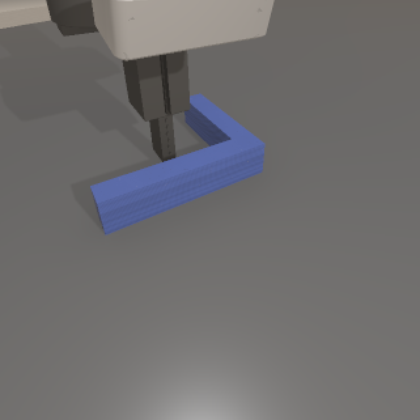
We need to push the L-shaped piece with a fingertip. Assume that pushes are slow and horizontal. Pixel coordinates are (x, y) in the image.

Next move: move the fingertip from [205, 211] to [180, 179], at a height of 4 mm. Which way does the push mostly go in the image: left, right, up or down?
up

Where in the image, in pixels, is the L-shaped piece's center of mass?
[199, 154]

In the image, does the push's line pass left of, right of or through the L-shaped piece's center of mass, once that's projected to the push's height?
Left of it

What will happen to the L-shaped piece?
It slides, and turns clockwise by about 15° (seen from above).
